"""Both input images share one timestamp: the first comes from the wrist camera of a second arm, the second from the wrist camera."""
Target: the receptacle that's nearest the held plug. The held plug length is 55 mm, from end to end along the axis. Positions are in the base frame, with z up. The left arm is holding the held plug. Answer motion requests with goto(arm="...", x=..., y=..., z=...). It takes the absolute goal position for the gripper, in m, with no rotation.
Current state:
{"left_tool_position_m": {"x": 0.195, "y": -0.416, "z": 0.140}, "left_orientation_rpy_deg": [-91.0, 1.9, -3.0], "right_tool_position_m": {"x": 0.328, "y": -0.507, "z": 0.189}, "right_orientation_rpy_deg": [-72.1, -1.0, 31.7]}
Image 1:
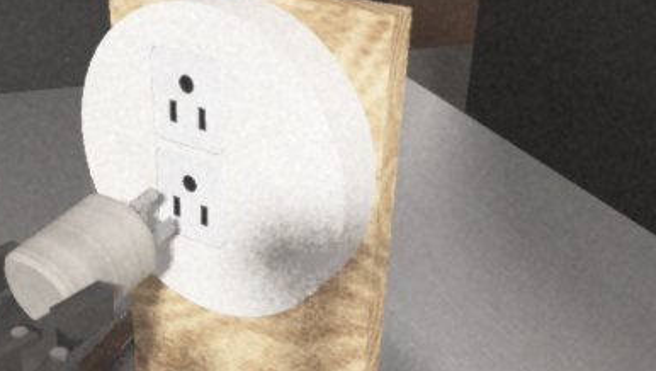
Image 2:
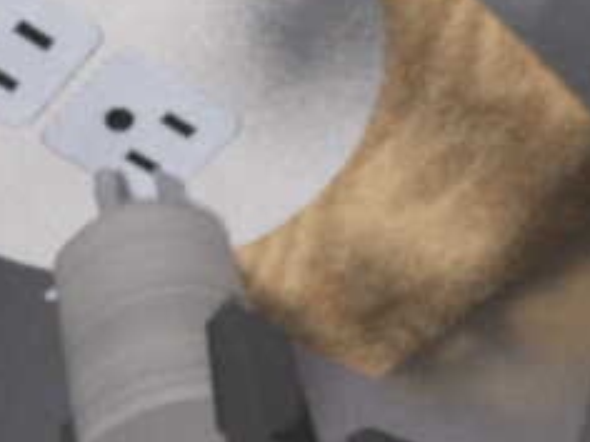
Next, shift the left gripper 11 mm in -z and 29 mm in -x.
goto(arm="left", x=0.166, y=-0.416, z=0.129)
